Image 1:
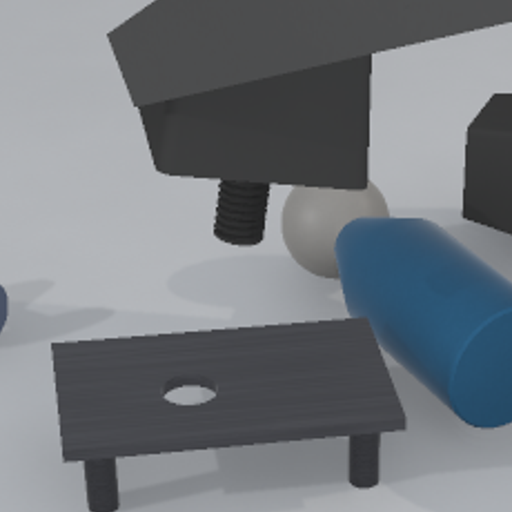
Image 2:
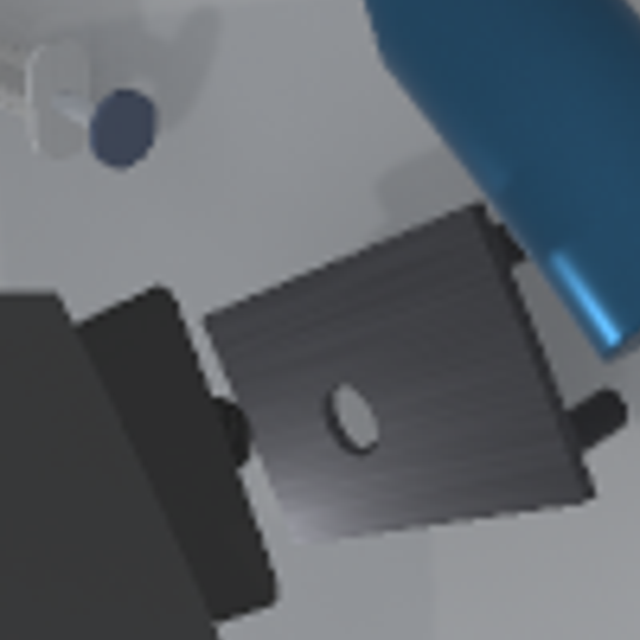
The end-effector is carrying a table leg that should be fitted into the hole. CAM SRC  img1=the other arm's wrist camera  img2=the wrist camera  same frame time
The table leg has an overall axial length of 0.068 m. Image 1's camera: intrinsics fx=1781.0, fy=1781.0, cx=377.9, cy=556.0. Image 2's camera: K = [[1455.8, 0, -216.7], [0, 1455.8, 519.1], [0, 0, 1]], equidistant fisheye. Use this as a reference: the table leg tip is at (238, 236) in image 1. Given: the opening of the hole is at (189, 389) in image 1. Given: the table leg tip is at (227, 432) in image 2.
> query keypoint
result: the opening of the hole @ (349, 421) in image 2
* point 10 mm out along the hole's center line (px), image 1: (186, 334)
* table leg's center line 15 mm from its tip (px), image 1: (250, 142)
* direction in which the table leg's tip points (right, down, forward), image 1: [-0.16, 0.84, 0.52]
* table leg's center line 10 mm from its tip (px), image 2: (160, 460)
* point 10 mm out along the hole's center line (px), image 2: (289, 453)
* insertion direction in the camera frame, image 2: [0.88, -0.39, 0.28]
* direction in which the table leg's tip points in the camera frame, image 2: [0.85, -0.31, 0.43]
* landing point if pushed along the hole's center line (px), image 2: (377, 357)
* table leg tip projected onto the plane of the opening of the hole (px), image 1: (242, 364)
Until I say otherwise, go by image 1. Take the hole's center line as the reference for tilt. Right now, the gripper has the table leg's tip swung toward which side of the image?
Left
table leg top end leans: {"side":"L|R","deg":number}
{"side":"R","deg":9}
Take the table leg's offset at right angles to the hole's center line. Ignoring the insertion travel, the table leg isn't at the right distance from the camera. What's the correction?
Bring it closer to the camera.
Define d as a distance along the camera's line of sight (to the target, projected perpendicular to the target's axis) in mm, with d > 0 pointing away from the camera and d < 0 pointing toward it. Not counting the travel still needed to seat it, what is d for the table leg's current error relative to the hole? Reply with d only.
7
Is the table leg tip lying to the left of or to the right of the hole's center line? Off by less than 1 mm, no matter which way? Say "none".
right
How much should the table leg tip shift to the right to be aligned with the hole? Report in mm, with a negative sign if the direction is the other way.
-9
